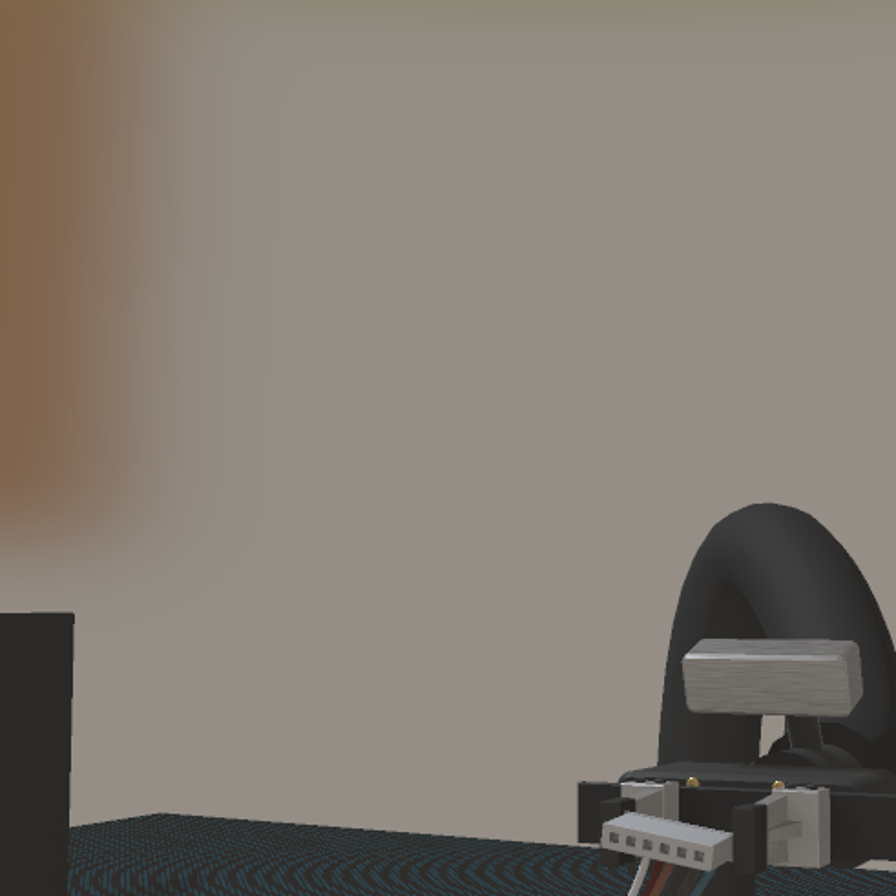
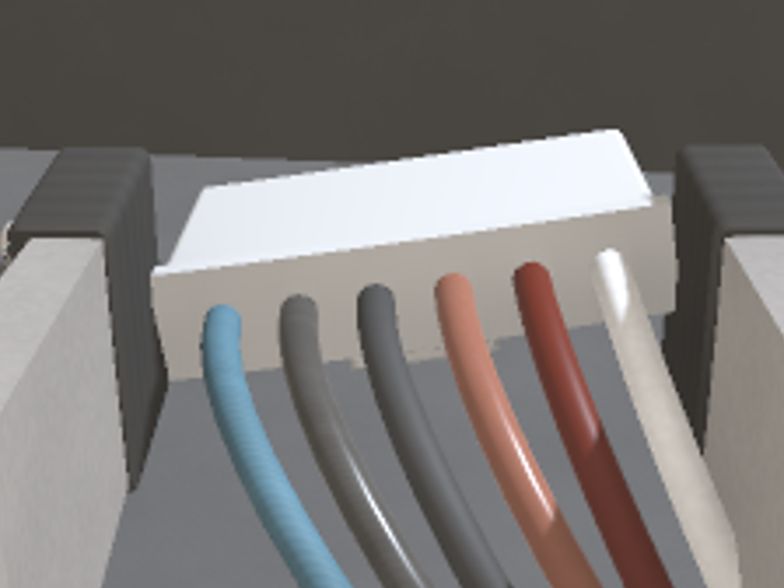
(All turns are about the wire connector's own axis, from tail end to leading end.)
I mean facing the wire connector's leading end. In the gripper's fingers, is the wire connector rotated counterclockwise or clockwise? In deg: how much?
8.5° clockwise

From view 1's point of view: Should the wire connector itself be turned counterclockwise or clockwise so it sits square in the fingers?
counterclockwise

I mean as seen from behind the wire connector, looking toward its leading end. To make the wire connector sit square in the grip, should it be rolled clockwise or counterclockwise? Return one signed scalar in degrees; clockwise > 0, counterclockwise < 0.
8.5

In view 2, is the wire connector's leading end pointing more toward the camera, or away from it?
away
